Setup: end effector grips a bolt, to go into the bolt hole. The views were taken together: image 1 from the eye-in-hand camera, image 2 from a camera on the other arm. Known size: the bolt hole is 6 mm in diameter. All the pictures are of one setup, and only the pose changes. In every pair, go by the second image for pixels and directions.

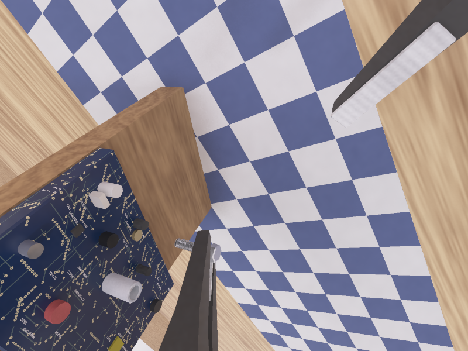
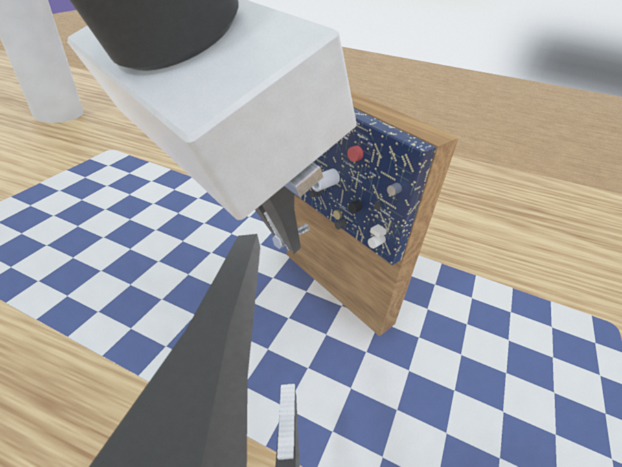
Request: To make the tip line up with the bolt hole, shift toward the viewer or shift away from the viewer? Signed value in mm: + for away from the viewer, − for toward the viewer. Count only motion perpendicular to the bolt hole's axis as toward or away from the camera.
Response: -22
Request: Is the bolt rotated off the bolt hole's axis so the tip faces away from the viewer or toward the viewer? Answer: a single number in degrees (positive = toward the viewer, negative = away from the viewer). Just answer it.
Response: -3

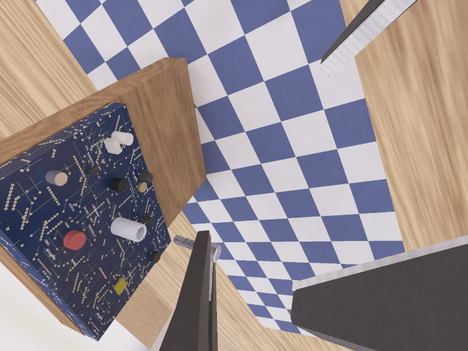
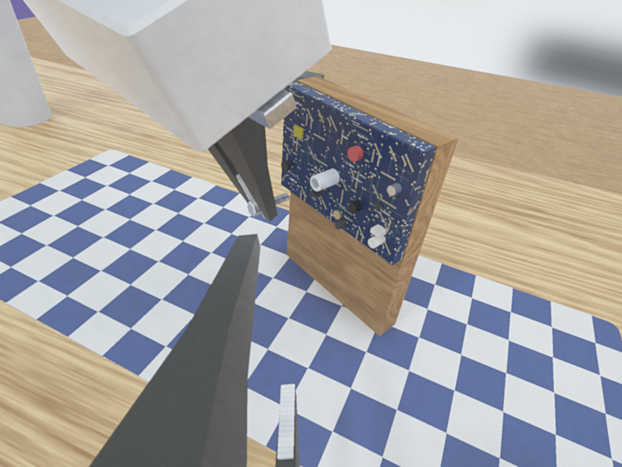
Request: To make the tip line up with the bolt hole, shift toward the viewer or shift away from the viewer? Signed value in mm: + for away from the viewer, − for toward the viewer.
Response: -10
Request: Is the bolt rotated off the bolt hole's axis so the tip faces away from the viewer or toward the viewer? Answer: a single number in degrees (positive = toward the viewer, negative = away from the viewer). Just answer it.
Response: 2

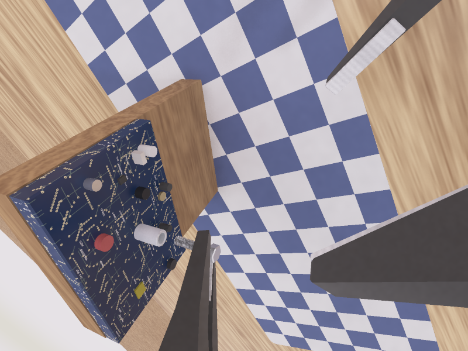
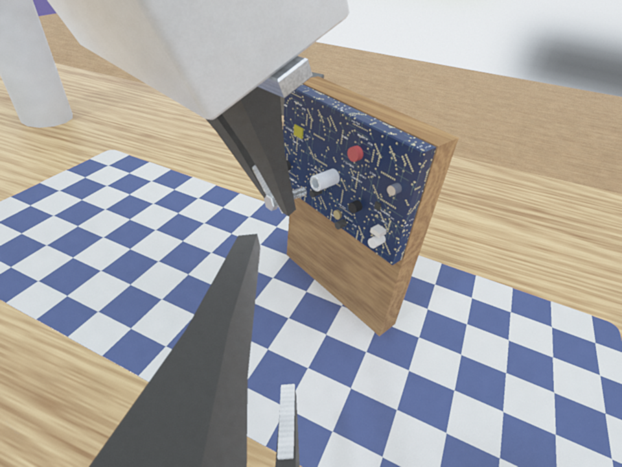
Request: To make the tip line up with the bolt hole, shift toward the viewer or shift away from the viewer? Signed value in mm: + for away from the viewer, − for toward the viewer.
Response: 2
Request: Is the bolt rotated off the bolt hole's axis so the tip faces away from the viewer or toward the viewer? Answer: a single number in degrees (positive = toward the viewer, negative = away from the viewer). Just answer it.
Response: -2
